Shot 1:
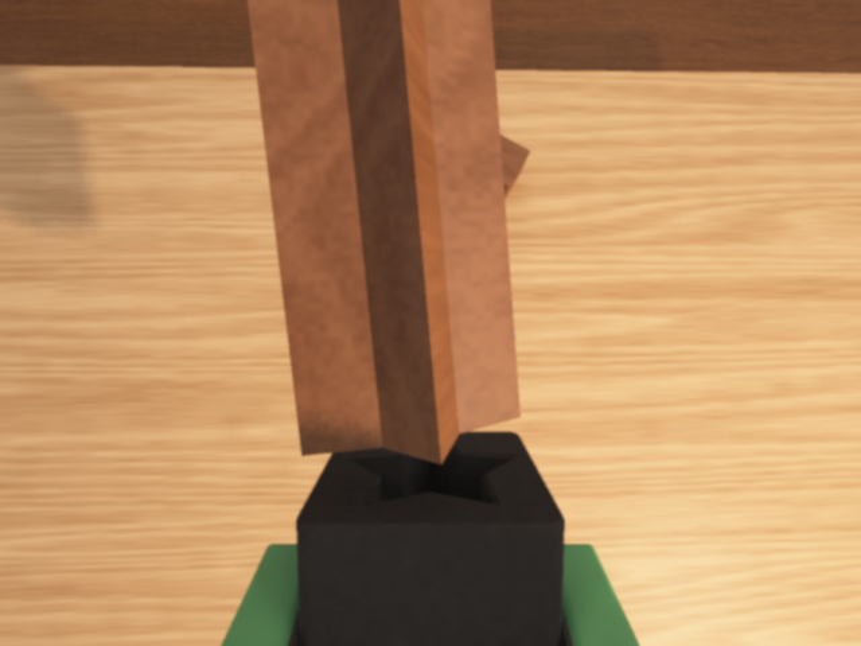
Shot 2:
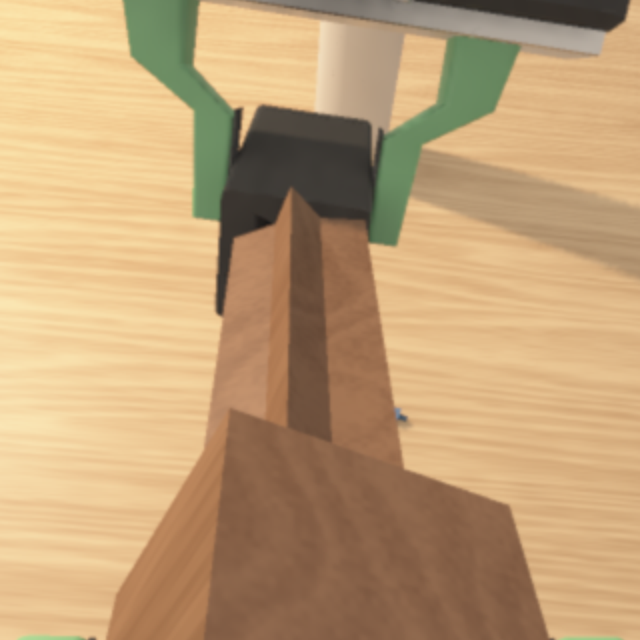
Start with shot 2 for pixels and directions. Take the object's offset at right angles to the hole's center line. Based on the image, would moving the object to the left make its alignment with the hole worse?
No
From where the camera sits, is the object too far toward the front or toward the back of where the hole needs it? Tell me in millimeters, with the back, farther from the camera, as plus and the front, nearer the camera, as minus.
-12 mm
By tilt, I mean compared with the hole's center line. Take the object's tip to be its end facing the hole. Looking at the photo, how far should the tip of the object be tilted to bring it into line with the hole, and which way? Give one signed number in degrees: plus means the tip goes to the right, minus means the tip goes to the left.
5°
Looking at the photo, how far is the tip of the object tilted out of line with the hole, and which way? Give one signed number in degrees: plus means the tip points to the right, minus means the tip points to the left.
-5°
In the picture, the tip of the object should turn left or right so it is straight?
right
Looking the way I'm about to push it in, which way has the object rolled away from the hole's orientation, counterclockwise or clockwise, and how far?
Clockwise, 20°.
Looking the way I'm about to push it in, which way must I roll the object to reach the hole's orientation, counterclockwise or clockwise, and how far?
Counterclockwise, 20°.
